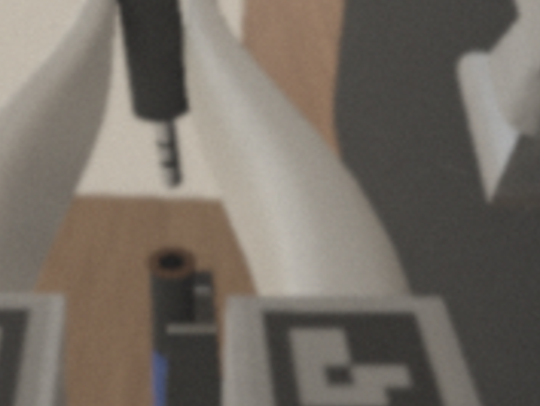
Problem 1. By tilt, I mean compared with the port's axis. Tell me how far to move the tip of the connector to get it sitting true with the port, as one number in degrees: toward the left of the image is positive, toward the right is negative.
5°

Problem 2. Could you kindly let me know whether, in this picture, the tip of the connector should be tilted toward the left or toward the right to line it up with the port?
The tip should be tilted toward the left.

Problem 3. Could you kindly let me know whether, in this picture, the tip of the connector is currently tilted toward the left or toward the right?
The tip is tilted toward the right.

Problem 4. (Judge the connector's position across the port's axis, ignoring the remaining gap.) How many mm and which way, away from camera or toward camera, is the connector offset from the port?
12.4 mm away from the camera.
